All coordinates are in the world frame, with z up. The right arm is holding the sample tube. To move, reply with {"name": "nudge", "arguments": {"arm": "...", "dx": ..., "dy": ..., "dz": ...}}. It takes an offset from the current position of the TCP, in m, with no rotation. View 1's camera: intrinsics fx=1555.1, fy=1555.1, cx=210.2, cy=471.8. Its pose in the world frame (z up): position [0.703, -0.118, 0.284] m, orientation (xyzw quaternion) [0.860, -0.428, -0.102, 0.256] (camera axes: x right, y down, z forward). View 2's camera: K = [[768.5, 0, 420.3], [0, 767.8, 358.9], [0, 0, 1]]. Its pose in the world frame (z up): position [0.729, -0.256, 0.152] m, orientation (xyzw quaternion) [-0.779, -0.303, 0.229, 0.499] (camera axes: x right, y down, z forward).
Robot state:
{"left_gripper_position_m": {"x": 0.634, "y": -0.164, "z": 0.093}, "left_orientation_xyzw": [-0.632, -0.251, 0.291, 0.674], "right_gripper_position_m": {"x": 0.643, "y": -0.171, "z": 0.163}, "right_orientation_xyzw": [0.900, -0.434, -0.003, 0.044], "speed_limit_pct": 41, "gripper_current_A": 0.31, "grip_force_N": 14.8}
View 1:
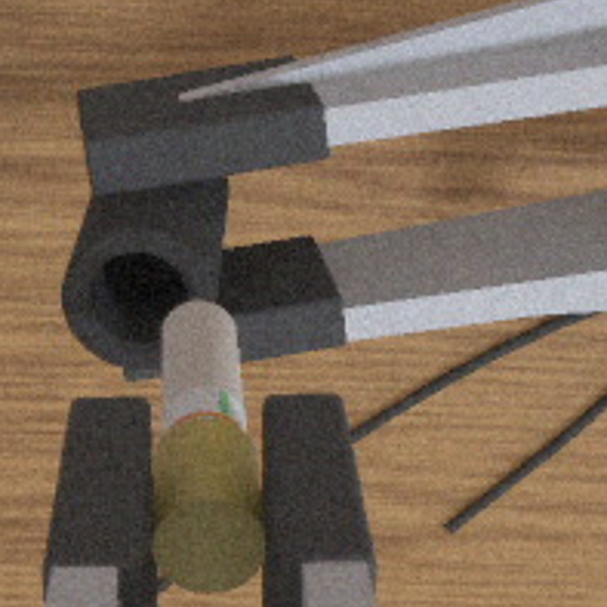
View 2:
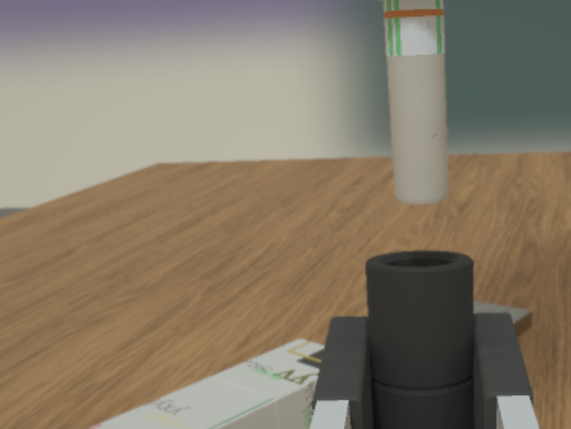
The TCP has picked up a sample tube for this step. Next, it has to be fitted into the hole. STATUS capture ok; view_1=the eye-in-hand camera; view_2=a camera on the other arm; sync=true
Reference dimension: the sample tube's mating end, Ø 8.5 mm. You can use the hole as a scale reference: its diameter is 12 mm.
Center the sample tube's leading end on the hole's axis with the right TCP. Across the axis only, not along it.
{"name": "nudge", "arguments": {"arm": "right", "dx": -0.006, "dy": 0.005, "dz": -0.001}}

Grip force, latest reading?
14.8 N

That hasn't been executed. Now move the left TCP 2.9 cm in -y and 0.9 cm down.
{"name": "nudge", "arguments": {"arm": "left", "dx": 0.000, "dy": -0.029, "dz": -0.009}}
